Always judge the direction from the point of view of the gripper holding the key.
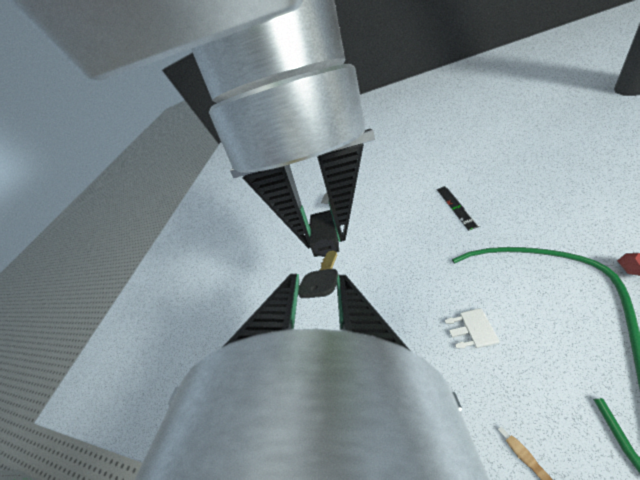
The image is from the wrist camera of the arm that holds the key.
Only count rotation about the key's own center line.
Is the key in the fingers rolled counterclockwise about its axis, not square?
Yes
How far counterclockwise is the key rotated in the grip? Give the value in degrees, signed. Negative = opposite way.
20.8
